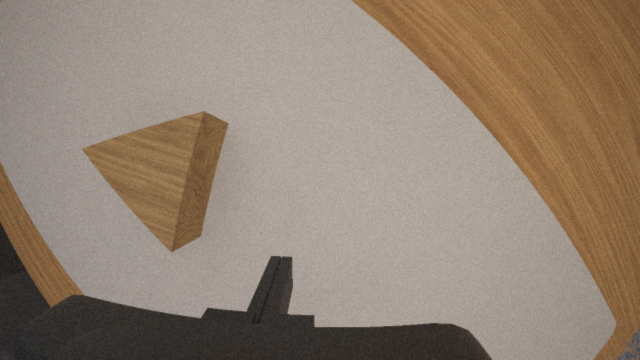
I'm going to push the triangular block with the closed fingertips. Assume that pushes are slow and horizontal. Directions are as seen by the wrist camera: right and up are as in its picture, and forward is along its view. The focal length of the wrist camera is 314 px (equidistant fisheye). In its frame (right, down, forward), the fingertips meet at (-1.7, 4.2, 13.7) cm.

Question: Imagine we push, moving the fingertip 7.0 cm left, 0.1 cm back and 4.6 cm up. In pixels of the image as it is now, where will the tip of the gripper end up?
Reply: (140, 170)

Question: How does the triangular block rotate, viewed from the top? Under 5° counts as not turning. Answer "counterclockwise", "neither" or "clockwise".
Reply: clockwise

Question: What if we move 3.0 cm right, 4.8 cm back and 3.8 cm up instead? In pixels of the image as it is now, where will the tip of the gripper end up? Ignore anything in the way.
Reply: (363, 193)

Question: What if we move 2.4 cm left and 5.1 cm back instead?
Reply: (187, 313)
